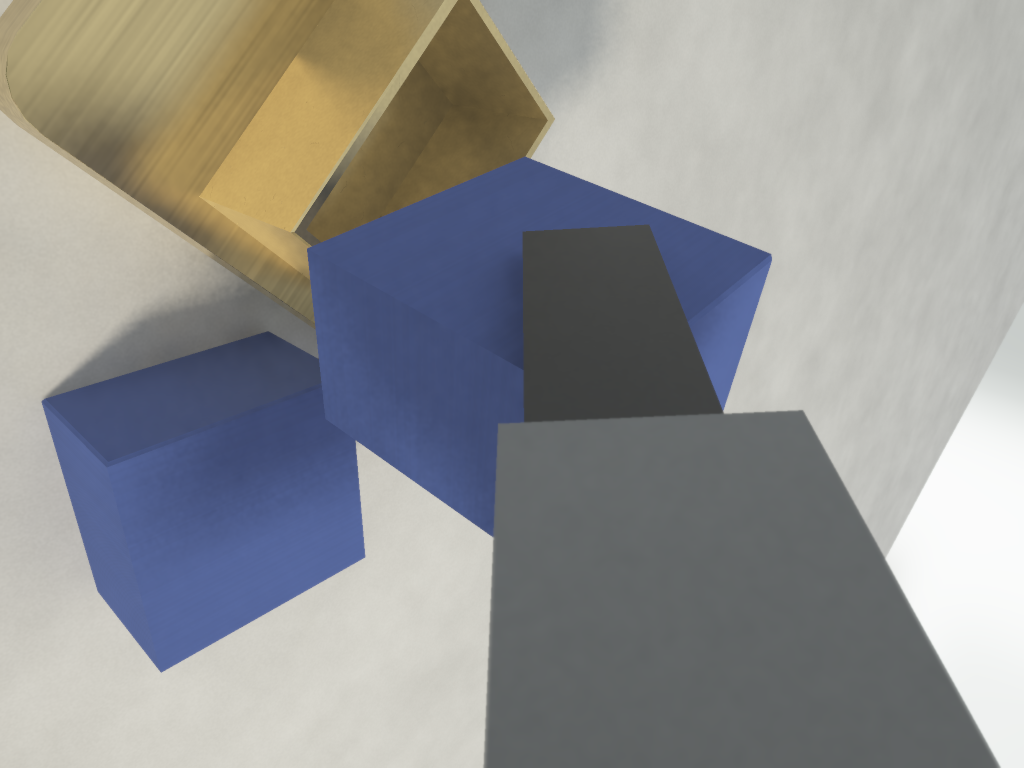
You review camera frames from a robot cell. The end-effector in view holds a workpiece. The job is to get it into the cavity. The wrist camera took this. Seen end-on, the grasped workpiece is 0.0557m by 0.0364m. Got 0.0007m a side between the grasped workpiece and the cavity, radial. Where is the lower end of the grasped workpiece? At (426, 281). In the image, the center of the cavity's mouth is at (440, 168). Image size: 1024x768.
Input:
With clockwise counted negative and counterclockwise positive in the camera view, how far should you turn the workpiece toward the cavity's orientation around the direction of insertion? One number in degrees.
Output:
+38°

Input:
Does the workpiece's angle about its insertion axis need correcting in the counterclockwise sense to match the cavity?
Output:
Yes.

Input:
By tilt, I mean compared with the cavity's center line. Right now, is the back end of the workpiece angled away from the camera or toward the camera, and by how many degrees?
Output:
Away from the camera, 9 degrees

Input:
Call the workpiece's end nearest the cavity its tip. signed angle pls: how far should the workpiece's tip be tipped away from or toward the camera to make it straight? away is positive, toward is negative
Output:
+9°

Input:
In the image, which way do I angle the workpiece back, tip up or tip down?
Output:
Tip down

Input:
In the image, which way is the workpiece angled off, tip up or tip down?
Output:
Tip up

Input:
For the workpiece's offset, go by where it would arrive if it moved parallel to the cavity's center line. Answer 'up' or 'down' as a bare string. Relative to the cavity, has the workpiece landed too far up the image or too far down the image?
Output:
down

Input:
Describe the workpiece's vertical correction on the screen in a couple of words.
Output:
Move it up

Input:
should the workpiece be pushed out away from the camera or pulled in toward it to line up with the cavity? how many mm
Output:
pushed out away from the camera, 7.8 mm

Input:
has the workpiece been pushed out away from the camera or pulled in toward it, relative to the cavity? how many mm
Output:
pulled in toward the camera, 7.8 mm

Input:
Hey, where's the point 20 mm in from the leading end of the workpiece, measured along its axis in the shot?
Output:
(504, 322)

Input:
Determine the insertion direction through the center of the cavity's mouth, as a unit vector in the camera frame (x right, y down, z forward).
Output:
[-0.72, -0.33, 0.61]

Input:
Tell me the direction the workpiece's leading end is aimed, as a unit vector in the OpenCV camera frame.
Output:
[-0.77, -0.44, 0.46]

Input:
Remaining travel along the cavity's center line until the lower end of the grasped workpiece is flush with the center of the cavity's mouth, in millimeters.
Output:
13.5 mm

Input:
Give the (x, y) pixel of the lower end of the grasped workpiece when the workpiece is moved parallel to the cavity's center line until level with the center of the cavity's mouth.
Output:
(384, 264)
